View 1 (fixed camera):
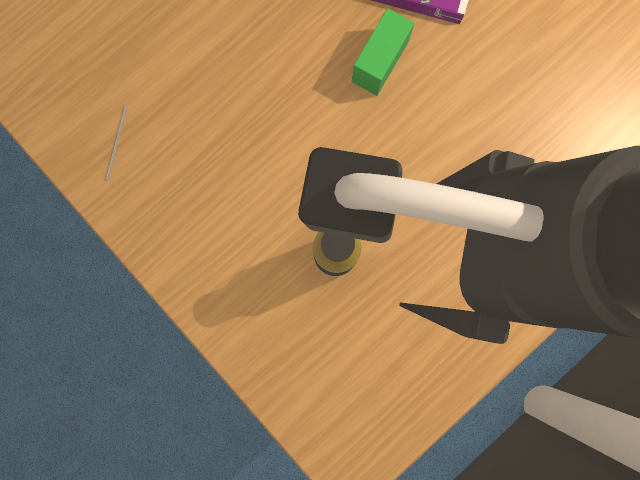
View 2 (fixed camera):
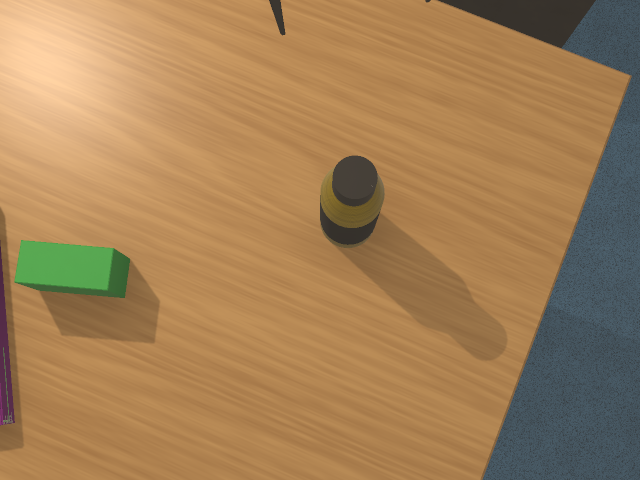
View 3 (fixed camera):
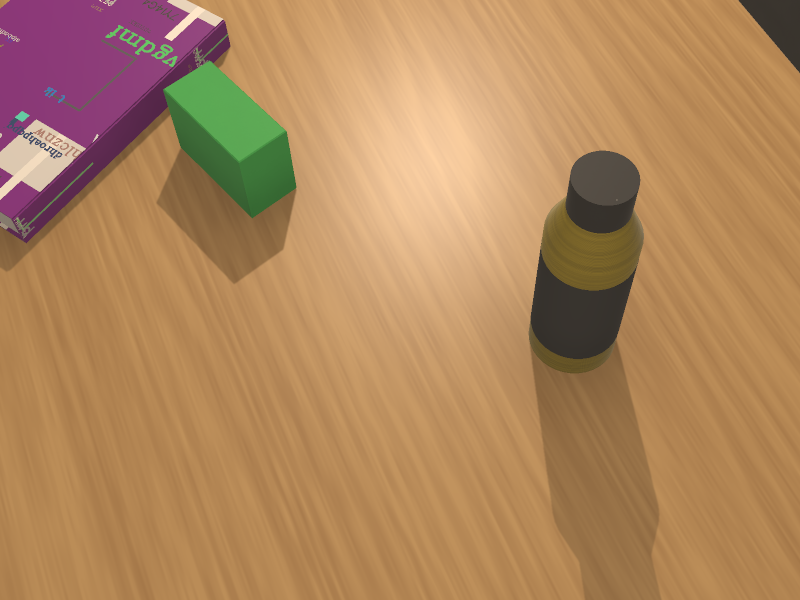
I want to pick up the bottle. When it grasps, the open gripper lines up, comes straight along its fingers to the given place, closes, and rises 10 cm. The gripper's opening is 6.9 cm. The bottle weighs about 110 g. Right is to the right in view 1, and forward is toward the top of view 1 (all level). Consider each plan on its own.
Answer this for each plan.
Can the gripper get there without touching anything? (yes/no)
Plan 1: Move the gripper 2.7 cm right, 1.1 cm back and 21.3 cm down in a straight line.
yes
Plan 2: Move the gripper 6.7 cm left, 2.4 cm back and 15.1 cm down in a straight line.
no
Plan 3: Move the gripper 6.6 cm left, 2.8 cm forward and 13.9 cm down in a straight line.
yes
